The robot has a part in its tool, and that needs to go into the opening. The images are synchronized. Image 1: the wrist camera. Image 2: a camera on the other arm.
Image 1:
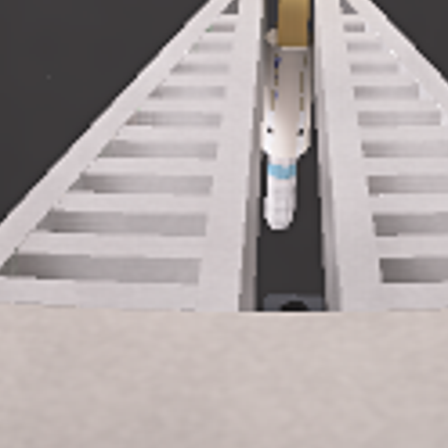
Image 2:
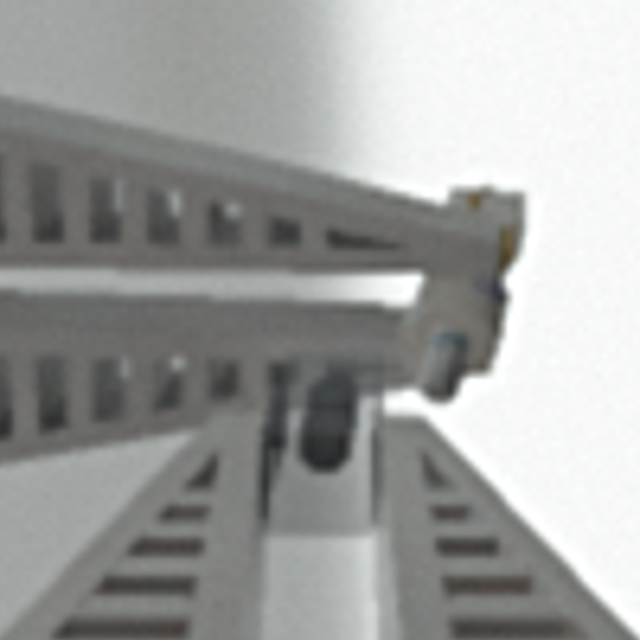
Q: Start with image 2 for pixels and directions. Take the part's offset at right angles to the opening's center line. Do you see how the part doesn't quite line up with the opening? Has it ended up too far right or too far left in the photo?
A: It's ended up too far right.
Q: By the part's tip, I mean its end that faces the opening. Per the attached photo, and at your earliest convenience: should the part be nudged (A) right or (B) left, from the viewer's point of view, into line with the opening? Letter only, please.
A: B
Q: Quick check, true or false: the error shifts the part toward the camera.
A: False
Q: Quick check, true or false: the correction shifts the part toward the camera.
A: True
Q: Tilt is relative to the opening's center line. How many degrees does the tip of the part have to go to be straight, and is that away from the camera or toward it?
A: 4.1°, toward the camera
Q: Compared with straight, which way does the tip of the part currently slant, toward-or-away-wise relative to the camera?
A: Away from the camera
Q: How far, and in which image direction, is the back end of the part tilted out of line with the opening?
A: 4.7° to the right
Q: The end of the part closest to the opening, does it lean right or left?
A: It leans left.
